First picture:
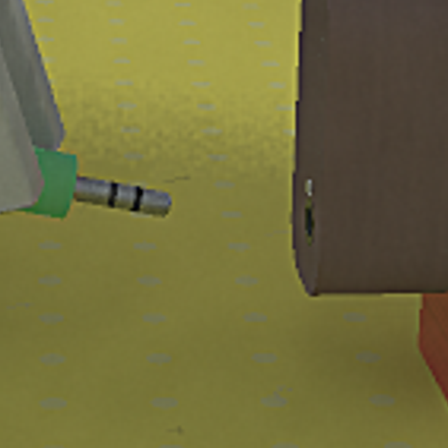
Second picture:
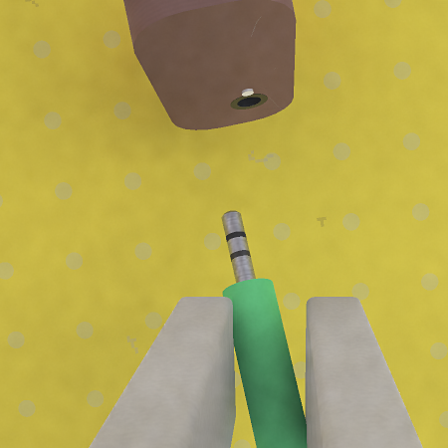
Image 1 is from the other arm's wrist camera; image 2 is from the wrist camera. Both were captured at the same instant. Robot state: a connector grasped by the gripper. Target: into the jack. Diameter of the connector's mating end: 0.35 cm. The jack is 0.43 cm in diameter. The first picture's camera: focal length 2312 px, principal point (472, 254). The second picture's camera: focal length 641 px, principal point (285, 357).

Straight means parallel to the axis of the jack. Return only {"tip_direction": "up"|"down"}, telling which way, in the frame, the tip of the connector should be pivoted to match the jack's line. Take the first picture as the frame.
{"tip_direction": "up"}

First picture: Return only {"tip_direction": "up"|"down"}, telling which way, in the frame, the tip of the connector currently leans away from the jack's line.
{"tip_direction": "down"}

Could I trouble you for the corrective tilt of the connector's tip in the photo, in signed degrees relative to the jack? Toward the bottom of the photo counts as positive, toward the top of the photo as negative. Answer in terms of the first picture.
-11°

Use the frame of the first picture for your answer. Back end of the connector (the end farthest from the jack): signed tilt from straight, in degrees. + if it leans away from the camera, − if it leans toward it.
-6°

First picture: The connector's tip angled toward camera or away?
away

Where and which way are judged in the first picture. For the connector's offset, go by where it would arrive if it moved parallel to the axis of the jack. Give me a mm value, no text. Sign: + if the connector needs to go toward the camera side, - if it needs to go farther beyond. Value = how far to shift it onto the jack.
6.7

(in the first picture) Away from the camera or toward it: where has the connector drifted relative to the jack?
Away from it

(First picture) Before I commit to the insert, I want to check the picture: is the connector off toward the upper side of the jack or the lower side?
It's off toward the upper side in the picture.
